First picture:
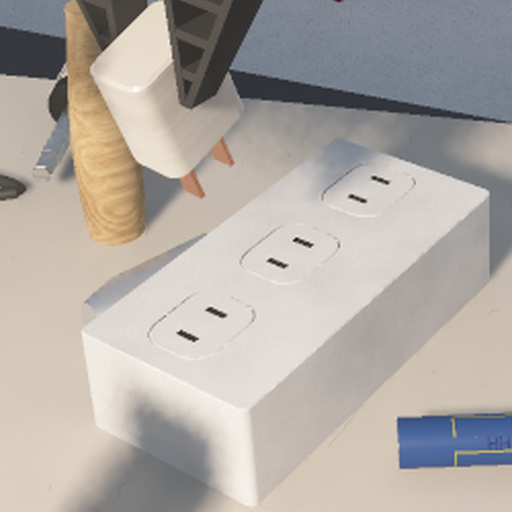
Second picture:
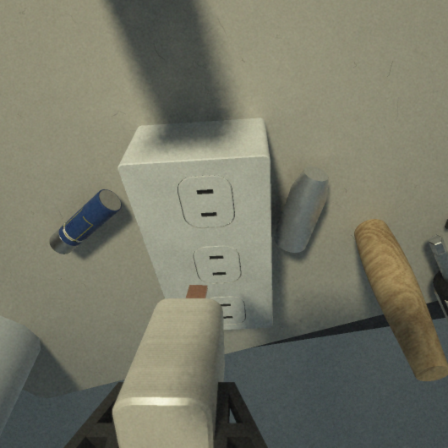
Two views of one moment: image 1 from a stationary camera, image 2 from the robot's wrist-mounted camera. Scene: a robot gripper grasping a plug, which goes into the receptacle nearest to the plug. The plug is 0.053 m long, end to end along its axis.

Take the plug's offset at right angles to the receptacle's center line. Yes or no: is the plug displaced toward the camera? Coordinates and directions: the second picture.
No

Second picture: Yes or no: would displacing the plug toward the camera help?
Yes

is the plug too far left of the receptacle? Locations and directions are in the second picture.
no

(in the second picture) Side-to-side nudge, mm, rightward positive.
-1 mm

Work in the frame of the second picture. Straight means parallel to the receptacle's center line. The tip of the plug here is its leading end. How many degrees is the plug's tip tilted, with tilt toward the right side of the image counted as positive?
4°

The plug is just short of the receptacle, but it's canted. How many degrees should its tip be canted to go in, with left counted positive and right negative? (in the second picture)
+4°

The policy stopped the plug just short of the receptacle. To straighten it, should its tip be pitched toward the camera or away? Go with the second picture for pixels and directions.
Its tip should be pitched toward the camera.

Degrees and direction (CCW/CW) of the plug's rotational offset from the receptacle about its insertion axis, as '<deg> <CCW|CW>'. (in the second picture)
4 CW

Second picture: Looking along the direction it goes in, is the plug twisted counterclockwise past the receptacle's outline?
No.

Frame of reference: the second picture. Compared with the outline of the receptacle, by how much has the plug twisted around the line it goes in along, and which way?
Clockwise, 4°.
